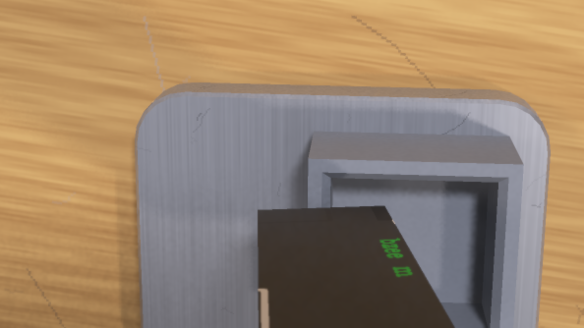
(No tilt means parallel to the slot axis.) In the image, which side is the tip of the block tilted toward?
Left

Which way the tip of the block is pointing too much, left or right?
It points too much to the left.

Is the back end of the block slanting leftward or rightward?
It slants rightward.

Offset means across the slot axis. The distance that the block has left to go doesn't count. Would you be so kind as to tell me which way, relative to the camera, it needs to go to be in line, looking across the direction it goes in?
Away from the camera

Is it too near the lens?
Yes

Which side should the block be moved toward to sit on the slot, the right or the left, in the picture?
right

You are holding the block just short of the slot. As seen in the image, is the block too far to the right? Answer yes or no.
No

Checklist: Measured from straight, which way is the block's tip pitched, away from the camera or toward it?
The tip is pitched 8° away from the camera.

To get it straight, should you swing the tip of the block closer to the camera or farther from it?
closer
